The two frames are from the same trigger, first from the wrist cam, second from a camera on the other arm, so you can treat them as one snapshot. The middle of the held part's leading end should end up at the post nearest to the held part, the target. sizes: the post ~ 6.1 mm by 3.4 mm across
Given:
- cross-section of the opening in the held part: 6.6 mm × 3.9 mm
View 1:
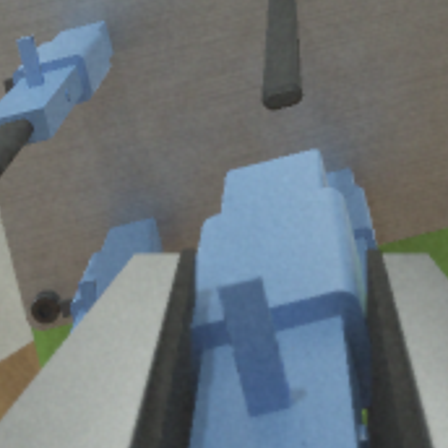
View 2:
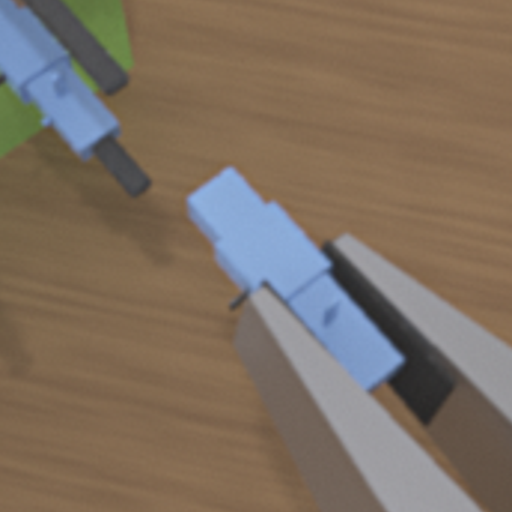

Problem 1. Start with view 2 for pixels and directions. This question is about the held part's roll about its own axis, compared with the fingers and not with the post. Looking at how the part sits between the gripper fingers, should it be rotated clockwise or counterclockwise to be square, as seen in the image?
Clockwise
